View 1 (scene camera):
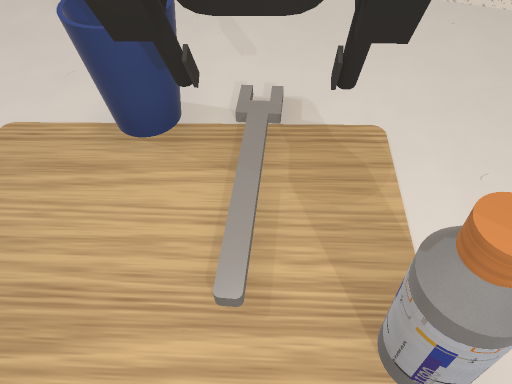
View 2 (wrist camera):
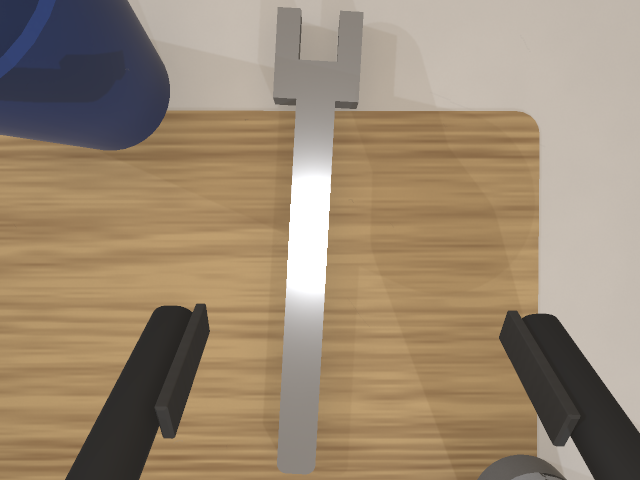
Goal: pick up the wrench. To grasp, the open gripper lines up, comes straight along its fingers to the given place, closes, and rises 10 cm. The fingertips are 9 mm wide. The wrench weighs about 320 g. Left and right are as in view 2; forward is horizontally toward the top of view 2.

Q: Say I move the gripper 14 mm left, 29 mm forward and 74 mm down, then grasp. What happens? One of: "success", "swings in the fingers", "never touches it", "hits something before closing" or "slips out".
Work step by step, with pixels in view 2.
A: Open fingertips: (220, 213) and (391, 217)
Their height above the table: 20 mm
Way in: clear.
Between the pads: nothing. They close 9 mm short of it.
Answer: never touches it

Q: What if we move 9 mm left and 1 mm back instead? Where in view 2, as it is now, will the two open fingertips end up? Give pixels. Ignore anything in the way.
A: (171, 323) and (465, 329)

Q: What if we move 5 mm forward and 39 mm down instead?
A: (238, 277) and (451, 282)
